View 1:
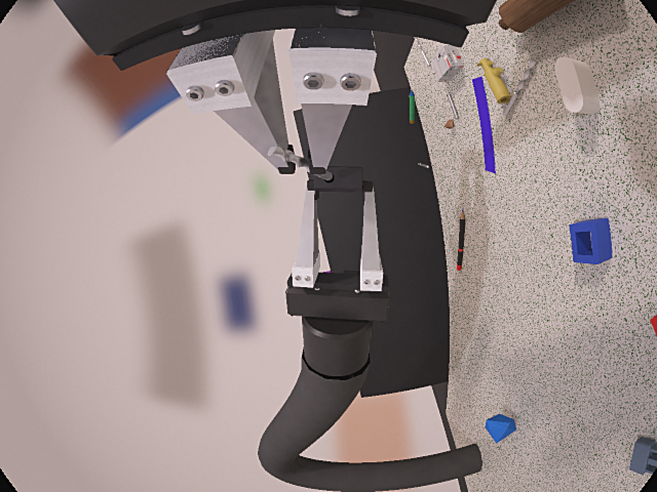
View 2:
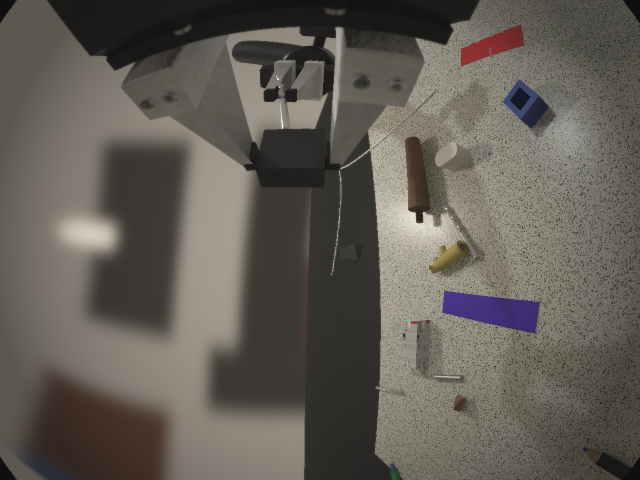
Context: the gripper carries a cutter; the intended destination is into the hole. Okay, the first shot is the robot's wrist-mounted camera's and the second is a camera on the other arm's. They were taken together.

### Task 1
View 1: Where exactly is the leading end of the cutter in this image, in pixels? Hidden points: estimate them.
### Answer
[328, 176]

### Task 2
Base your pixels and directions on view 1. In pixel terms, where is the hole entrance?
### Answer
[329, 178]

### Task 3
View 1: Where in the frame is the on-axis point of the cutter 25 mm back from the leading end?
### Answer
[316, 170]

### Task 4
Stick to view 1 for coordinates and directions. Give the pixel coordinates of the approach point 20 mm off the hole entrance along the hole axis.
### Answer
[325, 173]

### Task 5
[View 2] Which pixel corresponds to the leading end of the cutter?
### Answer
[285, 131]

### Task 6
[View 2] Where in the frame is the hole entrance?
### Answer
[284, 137]

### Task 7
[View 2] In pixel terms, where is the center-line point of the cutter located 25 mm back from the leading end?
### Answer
[283, 108]

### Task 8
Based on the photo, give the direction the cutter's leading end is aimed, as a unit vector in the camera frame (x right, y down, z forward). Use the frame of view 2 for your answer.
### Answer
[0.16, 0.90, -0.39]

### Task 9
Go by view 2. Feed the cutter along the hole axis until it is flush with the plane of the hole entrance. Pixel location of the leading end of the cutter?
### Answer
[284, 138]

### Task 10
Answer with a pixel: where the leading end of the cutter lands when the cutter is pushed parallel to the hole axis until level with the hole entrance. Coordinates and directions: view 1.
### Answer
[329, 177]

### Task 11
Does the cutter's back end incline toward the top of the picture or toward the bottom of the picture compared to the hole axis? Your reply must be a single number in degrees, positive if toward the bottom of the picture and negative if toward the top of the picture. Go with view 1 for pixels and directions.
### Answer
-1

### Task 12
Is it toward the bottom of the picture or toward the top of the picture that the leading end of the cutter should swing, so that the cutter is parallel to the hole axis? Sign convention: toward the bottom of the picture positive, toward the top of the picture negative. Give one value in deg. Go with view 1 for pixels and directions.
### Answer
-1

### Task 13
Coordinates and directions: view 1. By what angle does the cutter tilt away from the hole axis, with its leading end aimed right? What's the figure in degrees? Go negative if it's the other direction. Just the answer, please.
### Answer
+10

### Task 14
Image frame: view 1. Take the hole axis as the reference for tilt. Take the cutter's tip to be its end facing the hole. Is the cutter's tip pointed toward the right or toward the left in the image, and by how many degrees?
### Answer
Toward the right, 10°

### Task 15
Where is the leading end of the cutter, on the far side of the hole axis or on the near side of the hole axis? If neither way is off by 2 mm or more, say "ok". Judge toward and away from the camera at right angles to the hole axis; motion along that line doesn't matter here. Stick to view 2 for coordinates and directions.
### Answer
ok
